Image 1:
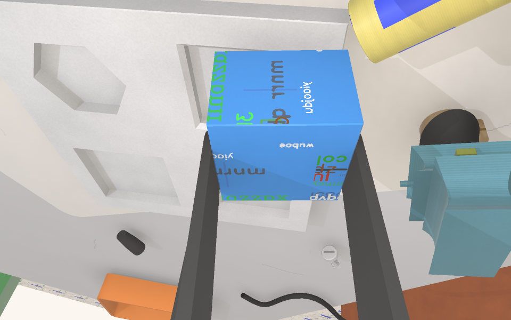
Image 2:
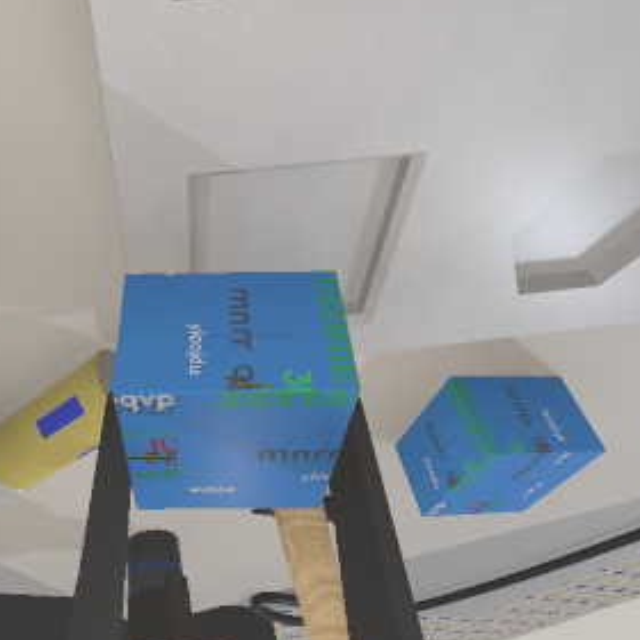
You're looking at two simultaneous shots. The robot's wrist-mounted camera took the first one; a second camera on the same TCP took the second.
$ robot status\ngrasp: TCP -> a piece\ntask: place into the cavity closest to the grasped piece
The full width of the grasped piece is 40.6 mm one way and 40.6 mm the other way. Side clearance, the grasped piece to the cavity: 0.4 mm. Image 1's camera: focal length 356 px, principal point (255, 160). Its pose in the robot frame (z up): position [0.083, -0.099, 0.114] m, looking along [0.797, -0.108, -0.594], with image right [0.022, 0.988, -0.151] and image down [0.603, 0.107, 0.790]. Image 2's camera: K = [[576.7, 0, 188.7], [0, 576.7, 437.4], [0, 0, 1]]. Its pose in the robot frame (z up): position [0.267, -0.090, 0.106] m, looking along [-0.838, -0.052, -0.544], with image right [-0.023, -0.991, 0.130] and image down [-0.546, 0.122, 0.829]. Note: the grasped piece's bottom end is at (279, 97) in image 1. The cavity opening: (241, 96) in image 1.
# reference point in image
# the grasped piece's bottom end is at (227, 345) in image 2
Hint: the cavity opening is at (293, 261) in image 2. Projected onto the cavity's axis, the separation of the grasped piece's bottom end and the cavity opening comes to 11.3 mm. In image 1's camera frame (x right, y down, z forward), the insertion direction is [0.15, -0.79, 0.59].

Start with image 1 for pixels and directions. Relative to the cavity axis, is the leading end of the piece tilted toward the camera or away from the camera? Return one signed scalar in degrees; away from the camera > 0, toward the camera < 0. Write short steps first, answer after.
Leading end at (279, 97)
30 mm back along its center line: (281, 168)
If it were straight, that would be at (268, 165)
The difference has a component of 0.7 px away from the camera
At about 1.95 px/mm, that's 0.7 / 1.95 = 0.4 mm
Its back end leans asin(0.4 / 30) = 1° that way, so its leading end points toward the camera
Final answer: -1
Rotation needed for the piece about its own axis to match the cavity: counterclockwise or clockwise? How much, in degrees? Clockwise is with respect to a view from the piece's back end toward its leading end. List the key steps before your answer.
Across its leading end, its midline runs from (221, 98) to (336, 96)
Matched to the cavity, that would run from (221, 98) to (336, 96)
So it's rolled about 0°
Final answer: 0 degrees
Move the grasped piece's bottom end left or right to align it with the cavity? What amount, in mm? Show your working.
Leading end at (279, 97), cavity at (241, 96)
Gap along the axis ≈ 11.3 mm
Pushed straight in, it lands at (282, 76)
Its miss has a component of 36.1 px right
Scale that way ≈ 2.58 px/mm
Offset = 36.1 / 2.58 = 14.0 mm
Final answer: 14.0 mm left
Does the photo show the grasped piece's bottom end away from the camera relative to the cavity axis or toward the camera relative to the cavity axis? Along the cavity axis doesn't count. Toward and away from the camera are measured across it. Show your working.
Image 1: leading end at (279, 97), cavity at (241, 96)
Image 2: leading end at (227, 345), cavity at (293, 261)
Let g be the gap along the axis, d the offset away from image 1's camera, and s the offset to the right in image 1
s ≈ 14.0 mm
In image 1 it looks -3.0 mm out along the axis: 0.7 g + 0.72 d - 0.05 s = -3.0
In image 2 it looks 11.3 mm out along the axis: 0.68 g - 0.62 d - 0.38 s = 11.3
Solving: g = 11.4 mm, d = -14.3 mm
Final answer: Toward
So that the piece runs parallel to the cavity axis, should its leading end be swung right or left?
Right
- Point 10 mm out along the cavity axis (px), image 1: (236, 114)
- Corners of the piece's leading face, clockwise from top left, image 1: (214, 50), (347, 48), (328, 133), (226, 134)
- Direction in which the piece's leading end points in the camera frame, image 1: [0.01, -0.82, 0.57]
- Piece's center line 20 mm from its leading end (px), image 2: (229, 417)
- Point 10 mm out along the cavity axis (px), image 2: (304, 293)
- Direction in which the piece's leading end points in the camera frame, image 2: [0.01, -0.82, 0.57]
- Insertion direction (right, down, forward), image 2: [-0.13, -0.83, 0.54]
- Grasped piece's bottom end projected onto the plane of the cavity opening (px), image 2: (218, 309)
